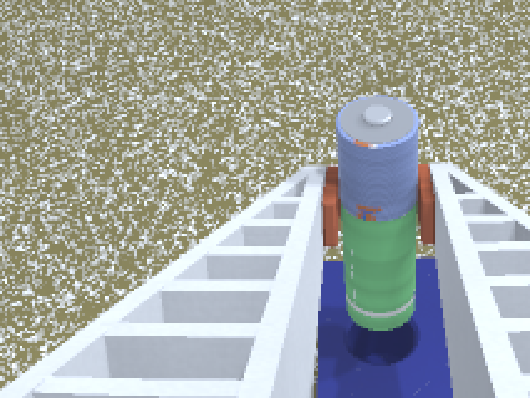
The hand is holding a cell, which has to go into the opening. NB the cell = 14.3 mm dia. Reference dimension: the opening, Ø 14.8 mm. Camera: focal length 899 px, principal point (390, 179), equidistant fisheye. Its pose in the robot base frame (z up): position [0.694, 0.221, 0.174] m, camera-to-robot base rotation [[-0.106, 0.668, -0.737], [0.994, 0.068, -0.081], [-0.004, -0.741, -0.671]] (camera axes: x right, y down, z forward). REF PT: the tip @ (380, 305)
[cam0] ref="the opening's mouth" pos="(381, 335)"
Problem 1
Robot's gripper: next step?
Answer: It's lined up and straight, so push it straight in.

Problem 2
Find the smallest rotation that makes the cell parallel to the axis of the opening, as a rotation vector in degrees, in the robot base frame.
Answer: [0, 0, 0]

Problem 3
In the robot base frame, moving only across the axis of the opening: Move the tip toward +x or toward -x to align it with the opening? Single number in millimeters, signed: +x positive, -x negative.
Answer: 0.2

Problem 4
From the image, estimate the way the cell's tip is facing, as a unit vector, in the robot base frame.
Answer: [0.00, 0.00, -1.00]
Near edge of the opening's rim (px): (381, 362)
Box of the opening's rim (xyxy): [347, 309, 414, 362]
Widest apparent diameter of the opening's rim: 67 px
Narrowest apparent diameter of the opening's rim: 53 px
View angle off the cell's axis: 39 deg
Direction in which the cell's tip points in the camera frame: [0.00, 0.74, 0.68]

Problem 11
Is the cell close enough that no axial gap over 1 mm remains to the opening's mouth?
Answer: No
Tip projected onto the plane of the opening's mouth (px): (381, 334)
